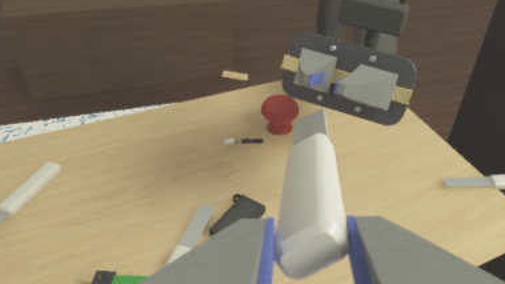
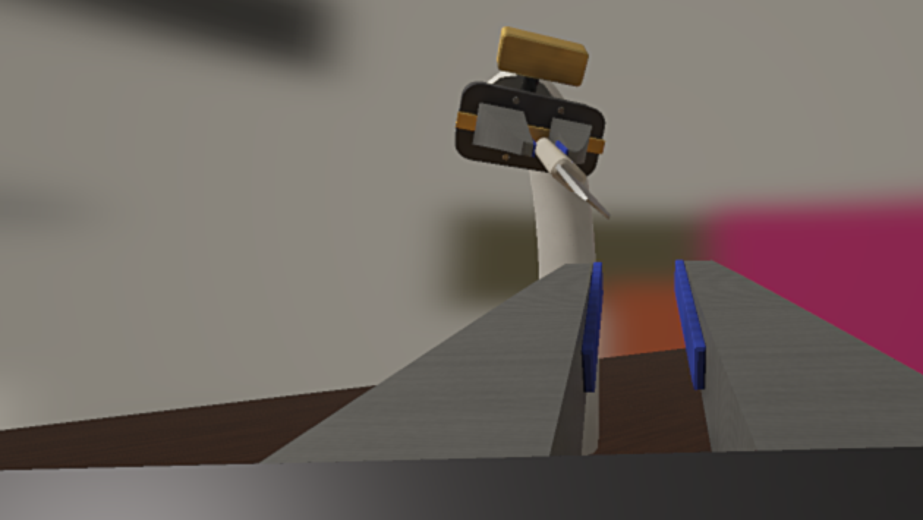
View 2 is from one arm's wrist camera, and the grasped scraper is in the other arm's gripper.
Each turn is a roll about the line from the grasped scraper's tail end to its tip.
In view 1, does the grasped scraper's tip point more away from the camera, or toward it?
away
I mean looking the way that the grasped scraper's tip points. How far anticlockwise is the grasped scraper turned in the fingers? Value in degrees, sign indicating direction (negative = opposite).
30
